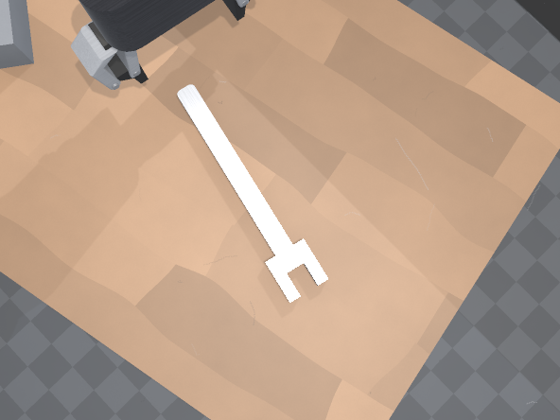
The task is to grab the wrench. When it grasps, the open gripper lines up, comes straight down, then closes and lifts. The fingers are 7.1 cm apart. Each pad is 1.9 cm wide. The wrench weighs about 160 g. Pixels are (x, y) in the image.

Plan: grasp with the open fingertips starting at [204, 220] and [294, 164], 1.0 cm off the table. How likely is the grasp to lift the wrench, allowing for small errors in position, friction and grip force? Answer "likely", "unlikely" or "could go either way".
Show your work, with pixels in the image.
Way in: clear.
Between the pads: nothing. They close 0.2 cm short of it.
Answer: unlikely
